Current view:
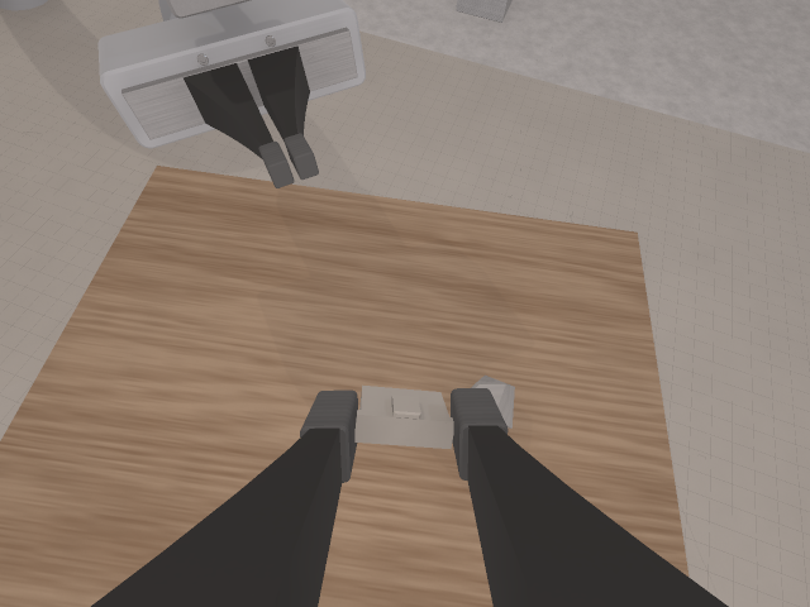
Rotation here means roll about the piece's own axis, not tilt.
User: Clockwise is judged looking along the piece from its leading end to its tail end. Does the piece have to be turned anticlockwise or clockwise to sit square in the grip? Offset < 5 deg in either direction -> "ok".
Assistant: Clockwise
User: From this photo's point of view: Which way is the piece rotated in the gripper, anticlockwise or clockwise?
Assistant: Clockwise
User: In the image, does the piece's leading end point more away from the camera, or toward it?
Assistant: Away
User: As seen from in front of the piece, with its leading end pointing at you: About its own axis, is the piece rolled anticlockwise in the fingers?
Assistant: Yes
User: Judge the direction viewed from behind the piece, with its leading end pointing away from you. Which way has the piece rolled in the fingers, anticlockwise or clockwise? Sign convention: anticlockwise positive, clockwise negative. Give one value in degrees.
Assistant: -8.2
